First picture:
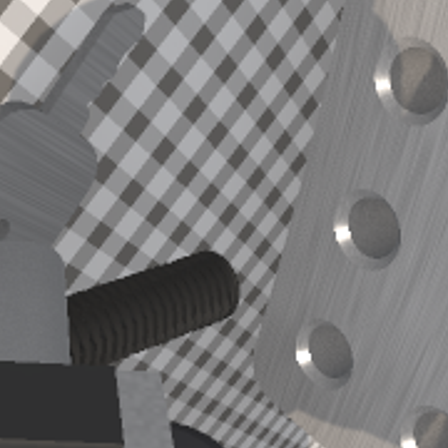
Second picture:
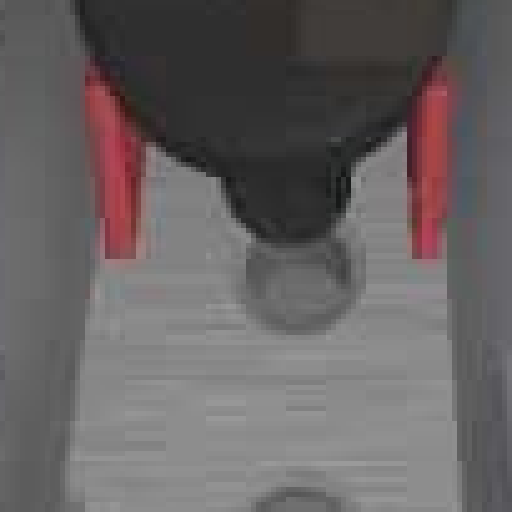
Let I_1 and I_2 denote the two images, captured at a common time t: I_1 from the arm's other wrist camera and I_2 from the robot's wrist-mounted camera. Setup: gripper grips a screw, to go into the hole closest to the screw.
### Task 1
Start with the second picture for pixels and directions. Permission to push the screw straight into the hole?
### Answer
Yes. It's lined up and straight, so slide it straight in.
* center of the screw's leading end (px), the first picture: (216, 284)
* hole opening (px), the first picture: (366, 230)
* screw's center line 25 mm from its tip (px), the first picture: (94, 328)
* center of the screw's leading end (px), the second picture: (288, 185)
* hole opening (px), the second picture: (297, 265)
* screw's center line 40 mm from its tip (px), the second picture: (274, 57)
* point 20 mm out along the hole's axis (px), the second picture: (293, 232)
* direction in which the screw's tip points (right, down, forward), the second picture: [0.00, 0.33, 0.94]
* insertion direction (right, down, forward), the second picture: [0.00, 0.33, 0.94]
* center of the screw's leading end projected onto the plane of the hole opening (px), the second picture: (297, 263)
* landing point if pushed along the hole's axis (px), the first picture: (366, 229)
